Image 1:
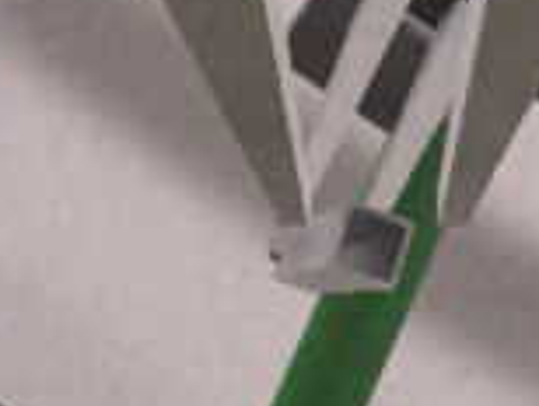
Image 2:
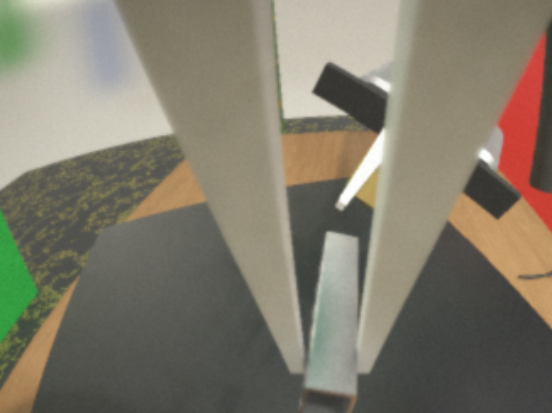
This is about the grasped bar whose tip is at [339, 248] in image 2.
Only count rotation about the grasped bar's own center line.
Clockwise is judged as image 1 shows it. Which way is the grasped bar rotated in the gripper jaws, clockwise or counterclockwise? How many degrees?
11° counterclockwise
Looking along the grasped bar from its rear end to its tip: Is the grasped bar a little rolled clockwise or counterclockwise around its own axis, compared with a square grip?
Clockwise
